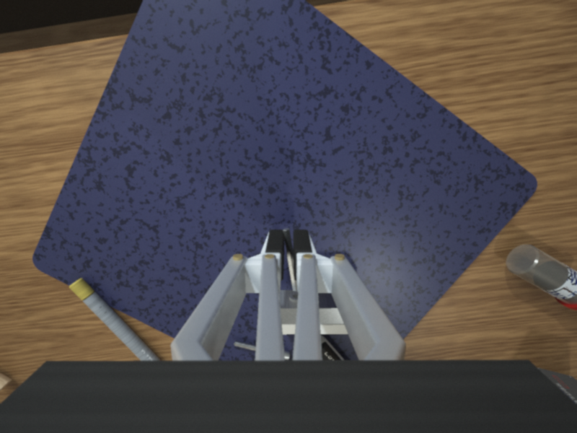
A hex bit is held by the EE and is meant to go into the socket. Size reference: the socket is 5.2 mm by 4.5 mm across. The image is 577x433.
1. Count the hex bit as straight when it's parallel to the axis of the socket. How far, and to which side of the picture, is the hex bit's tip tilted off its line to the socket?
9° to the right
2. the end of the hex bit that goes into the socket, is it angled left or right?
right
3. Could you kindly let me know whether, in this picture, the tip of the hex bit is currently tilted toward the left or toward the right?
The tip is tilted toward the right.
